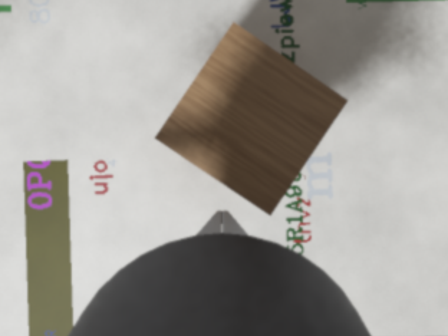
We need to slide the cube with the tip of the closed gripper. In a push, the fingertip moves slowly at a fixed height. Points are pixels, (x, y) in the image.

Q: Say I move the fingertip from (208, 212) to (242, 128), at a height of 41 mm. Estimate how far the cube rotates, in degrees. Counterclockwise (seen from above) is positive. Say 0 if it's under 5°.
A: 0
